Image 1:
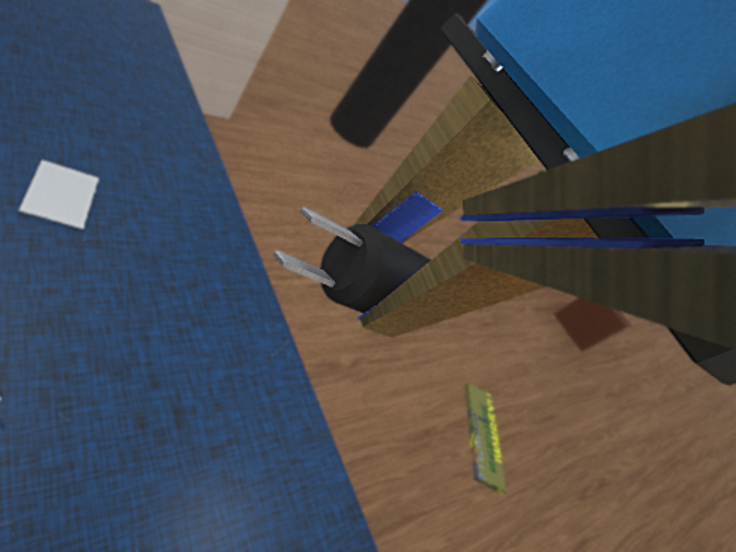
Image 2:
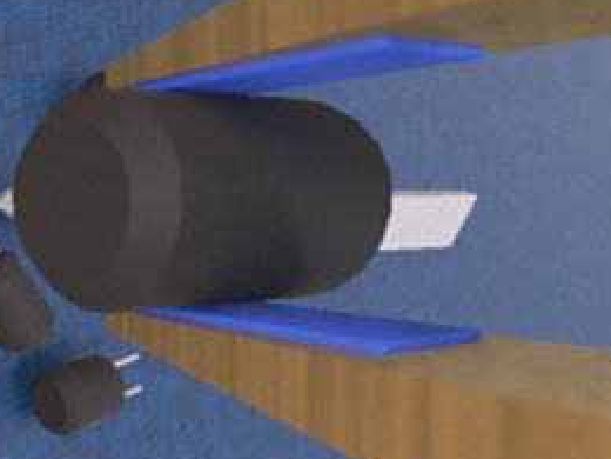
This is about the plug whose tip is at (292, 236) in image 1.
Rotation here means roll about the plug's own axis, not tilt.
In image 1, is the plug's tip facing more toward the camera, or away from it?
toward
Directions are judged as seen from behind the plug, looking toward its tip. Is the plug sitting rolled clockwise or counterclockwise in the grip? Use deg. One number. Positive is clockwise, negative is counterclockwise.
24
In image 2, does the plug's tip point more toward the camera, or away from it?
away
